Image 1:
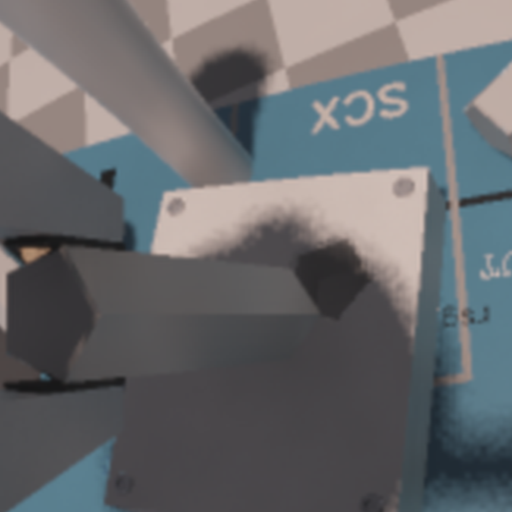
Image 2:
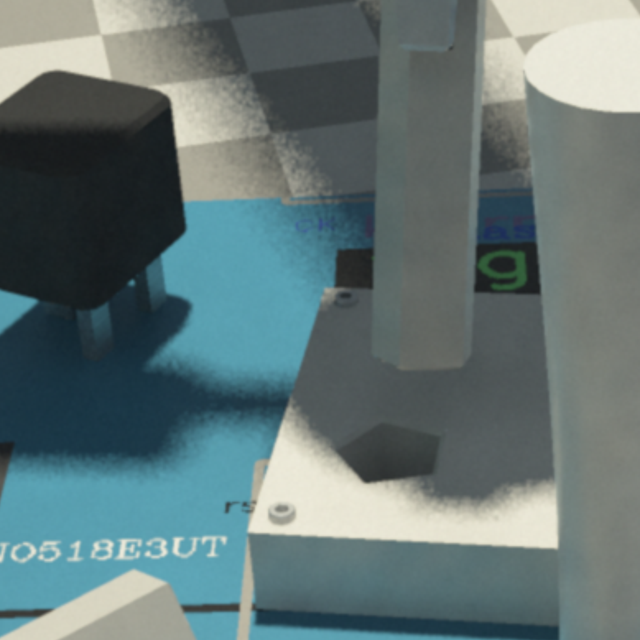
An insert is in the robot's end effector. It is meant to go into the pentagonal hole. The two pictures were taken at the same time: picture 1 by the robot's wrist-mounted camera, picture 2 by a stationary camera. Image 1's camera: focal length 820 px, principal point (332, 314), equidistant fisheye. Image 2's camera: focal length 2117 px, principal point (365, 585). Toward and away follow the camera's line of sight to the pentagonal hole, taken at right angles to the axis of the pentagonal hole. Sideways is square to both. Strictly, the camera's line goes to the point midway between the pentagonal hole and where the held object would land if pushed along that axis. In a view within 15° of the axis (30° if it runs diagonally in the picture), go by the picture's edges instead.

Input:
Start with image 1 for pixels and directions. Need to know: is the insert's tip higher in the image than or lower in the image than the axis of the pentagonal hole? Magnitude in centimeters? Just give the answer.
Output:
lower, 1.4 cm
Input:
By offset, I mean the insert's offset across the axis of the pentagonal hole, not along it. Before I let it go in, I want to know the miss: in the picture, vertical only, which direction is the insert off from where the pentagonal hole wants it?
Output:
Down
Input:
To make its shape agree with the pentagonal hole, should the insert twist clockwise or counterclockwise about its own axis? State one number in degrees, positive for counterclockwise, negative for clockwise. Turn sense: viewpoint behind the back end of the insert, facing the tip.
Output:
1
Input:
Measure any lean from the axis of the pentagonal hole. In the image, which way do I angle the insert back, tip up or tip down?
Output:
Tip down
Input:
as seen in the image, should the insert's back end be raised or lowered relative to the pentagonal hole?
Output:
it should be raised.
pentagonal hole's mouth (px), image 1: (326, 277)
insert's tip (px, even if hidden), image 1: (278, 314)
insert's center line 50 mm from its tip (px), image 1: (142, 314)
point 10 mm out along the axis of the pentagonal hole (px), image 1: (310, 259)
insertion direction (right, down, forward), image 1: [0.35, 0.36, 0.86]
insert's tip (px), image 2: (423, 360)
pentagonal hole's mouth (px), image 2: (391, 449)
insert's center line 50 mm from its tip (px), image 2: (433, 96)
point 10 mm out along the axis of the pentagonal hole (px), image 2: (388, 406)
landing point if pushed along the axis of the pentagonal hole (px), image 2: (426, 410)
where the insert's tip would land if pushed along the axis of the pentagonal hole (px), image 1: (299, 332)
